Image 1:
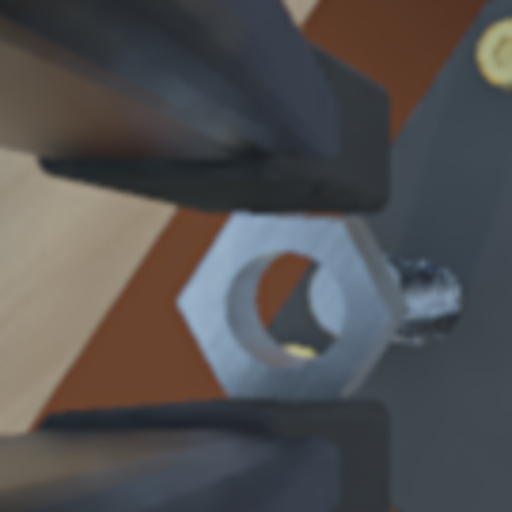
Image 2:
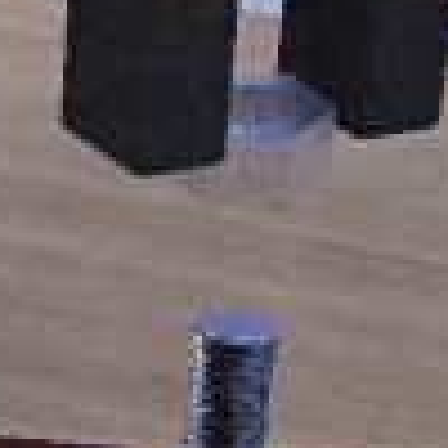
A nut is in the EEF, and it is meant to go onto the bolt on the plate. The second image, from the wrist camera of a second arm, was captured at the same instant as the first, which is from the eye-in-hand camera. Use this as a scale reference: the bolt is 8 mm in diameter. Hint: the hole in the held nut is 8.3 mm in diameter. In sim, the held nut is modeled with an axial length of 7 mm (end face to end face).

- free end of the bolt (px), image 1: (354, 294)
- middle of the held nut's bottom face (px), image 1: (311, 301)
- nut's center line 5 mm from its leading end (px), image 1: (292, 307)
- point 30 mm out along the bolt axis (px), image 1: (220, 277)
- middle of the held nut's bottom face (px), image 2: (248, 174)
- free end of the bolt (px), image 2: (236, 322)
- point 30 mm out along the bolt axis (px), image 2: (266, 11)
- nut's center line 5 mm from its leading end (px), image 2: (249, 124)
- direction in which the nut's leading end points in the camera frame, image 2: [0.06, 0.85, 0.53]
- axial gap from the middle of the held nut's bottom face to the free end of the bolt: 15 mm
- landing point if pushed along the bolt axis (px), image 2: (233, 329)
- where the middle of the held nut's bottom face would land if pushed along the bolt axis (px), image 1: (369, 307)

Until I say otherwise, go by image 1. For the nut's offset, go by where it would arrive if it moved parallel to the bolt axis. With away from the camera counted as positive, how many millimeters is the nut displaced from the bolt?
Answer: -1 mm

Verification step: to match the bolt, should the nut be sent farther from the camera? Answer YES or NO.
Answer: YES

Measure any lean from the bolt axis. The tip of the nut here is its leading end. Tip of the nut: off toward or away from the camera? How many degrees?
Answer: Away, 3°
